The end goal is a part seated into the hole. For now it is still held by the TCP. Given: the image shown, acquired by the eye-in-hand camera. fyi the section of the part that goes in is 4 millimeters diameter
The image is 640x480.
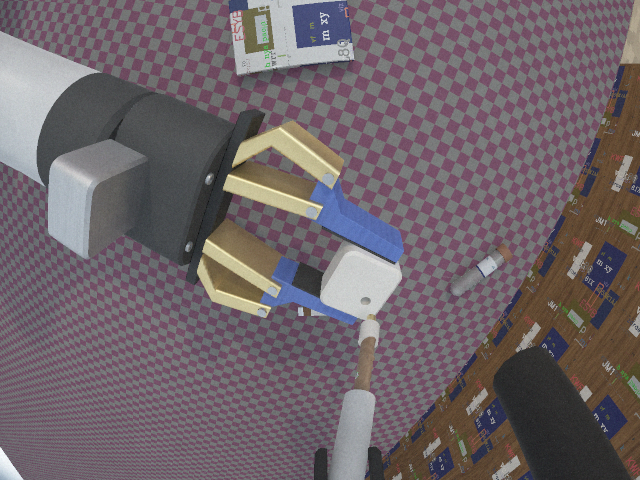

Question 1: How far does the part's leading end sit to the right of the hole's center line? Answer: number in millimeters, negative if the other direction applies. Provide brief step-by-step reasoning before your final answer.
Leading end at (371, 317), hole at (365, 301)
Gap along the axis ≈ 7.4 mm
Pushed straight in, it lands at (370, 306)
Its miss has a component of 4.5 px to the right
Scale that way ≈ 2.27 px/mm
Offset = 4.5 / 2.27 = 2.0 mm
Answer: 2.0
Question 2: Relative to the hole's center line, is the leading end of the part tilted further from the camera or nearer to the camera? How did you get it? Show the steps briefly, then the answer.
If it were straight, the part would be seen about 41° from end-on
It's seen about 44° from end-on
Its rear end leans 44 - 41 = 3° further from the camera, so its leading end points nearer to the camera
Answer: nearer
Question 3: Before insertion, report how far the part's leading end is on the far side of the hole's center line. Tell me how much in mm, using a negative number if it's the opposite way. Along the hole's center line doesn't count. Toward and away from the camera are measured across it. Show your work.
Leading end at (371, 317), hole at (365, 301)
Gap along the axis ≈ 7.4 mm
Pushed straight in, it lands at (370, 306)
Its miss has a component of 5.7 px further from the camera
Scale that way ≈ 1.77 px/mm
Offset = 5.7 / 1.77 = 3.2 mm
Answer: 3.2
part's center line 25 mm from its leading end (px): (365, 363)
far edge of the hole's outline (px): (365, 305)
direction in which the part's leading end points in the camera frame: [0.20, -0.51, 0.84]
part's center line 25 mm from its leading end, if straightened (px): (375, 360)
